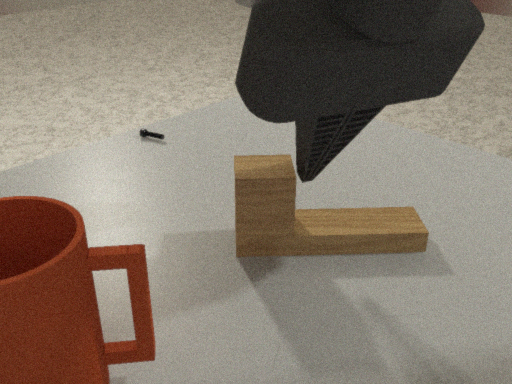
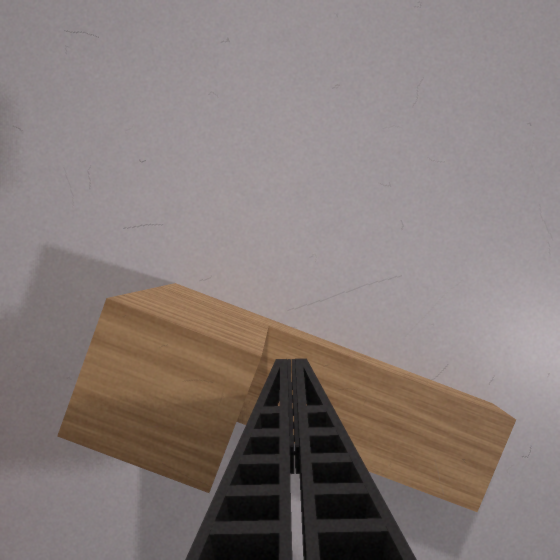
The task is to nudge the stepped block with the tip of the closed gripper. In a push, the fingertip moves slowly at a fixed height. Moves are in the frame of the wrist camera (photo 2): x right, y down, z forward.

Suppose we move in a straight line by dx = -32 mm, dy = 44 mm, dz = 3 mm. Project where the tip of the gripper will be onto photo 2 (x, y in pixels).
(189, 511)

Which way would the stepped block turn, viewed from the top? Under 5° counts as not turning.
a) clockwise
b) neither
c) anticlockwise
b
